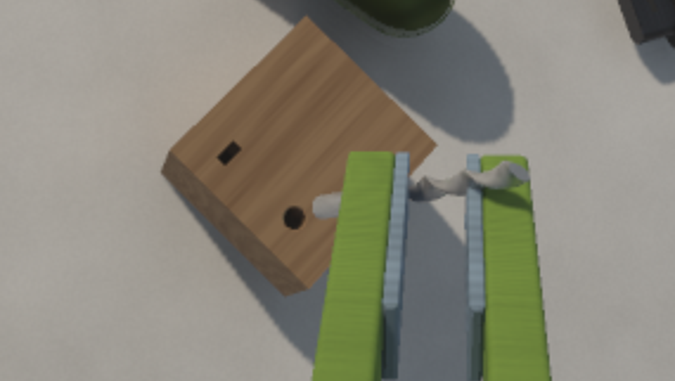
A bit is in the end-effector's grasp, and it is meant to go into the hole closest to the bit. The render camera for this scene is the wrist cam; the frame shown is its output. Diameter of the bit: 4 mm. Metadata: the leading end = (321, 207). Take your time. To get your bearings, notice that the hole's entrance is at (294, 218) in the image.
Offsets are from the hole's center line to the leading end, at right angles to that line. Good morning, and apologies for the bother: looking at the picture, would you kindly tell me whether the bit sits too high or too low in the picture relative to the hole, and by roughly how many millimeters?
Too low, by 1 mm

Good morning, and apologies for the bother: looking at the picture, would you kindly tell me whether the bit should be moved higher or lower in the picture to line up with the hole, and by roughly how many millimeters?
Higher, by 1 mm

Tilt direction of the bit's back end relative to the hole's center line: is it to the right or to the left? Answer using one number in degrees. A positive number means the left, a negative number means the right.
-20
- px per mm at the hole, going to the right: 5.1
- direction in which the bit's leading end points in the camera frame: [-0.57, 0.29, 0.77]
